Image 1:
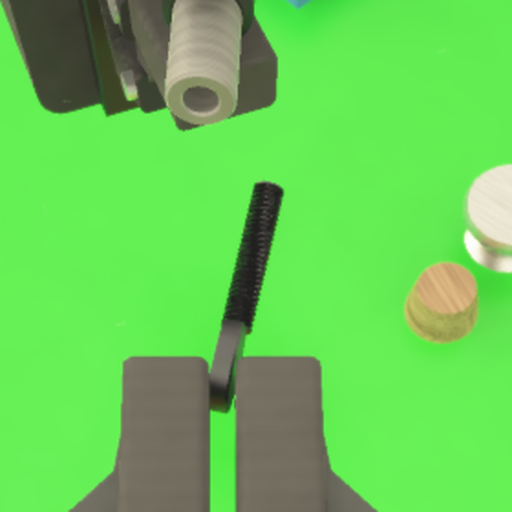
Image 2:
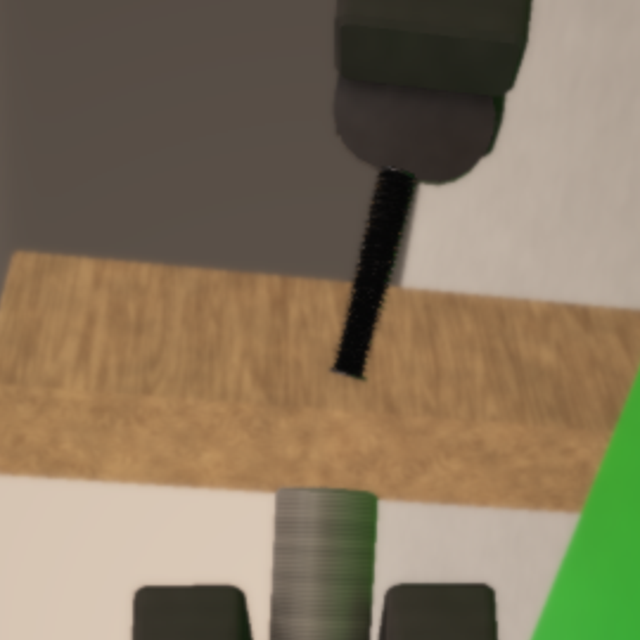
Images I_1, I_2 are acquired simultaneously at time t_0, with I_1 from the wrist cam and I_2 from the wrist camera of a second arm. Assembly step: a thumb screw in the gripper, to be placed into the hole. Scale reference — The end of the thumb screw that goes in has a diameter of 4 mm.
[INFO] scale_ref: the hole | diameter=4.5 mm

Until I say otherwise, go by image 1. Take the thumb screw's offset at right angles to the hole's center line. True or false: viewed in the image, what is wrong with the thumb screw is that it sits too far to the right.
True
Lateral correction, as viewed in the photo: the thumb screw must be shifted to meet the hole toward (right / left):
Left
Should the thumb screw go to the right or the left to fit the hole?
It should go to the left.
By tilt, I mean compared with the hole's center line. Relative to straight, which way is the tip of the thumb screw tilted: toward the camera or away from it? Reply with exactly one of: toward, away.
toward
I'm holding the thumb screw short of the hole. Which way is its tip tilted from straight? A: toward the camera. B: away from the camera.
A
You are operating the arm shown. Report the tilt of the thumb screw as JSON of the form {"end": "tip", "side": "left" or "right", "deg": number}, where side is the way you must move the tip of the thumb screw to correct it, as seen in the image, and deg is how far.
{"end": "tip", "side": "left", "deg": 10}
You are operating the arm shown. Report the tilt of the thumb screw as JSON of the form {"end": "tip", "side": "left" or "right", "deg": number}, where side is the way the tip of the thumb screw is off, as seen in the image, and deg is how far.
{"end": "tip", "side": "right", "deg": 10}
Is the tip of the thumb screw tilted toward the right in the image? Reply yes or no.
yes
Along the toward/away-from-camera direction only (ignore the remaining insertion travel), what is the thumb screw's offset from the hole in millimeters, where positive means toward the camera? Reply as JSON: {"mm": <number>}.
{"mm": -0.9}
